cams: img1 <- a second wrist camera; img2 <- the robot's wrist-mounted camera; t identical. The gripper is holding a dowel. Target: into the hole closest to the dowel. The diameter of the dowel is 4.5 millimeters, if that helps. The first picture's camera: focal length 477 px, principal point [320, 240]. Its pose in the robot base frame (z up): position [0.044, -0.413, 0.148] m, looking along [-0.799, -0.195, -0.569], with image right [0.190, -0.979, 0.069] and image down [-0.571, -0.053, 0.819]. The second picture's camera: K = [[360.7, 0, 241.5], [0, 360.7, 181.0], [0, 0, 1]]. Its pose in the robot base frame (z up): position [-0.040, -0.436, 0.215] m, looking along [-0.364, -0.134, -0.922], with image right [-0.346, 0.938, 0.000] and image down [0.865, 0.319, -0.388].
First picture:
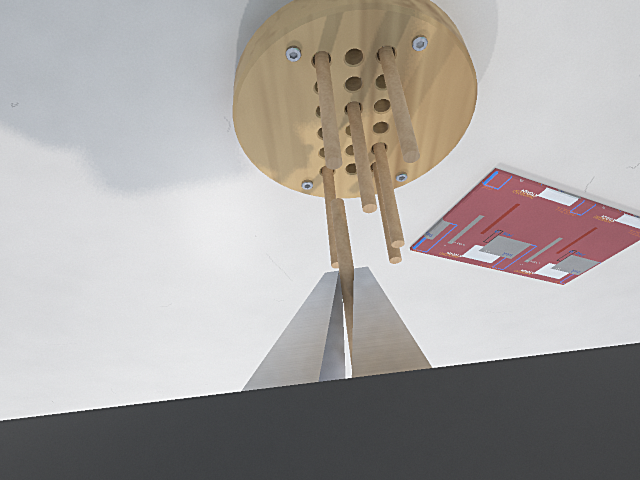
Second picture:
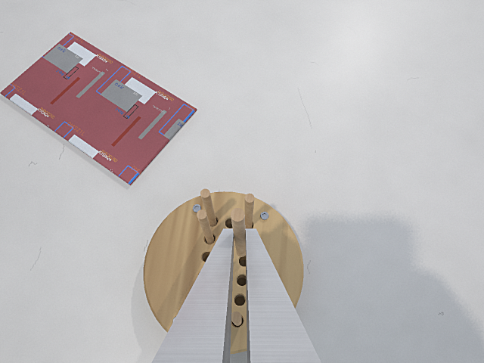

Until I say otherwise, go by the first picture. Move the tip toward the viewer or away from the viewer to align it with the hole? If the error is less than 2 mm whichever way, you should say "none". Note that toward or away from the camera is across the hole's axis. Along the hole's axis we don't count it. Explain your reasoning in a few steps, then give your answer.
Tip at [337, 202], hole at [325, 133]
Gap along the axis ≈ 35.6 mm
Pushed straight in, it lands at [328, 127]
Its miss has a component of 5.1 px toward the viewer
Scale that way ≈ 2.03 px/mm
Offset = 5.1 / 2.03 = 2.5 mm
Answer: Away

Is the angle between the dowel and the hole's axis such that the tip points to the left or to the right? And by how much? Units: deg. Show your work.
Tip at [337, 202]
30 mm back along its center line: [348, 282]
If it were straight, that would be at [346, 282]
The difference has a component of 1.9 px to the right
At about 3.44 px/mm, that's 1.9 / 3.44 = 0.6 mm
Its tail end leans asin(0.6 / 30) = 1° that way, so its tip points to the left
Answer: Left, 1°
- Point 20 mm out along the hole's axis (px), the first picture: [329, 172]
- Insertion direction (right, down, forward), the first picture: [-0.07, -0.82, 0.57]
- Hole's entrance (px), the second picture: [244, 261]
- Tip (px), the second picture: [241, 252]
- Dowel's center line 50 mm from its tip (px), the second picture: [238, 220]
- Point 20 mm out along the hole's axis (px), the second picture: [244, 253]
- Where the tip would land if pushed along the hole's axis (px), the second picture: [241, 265]
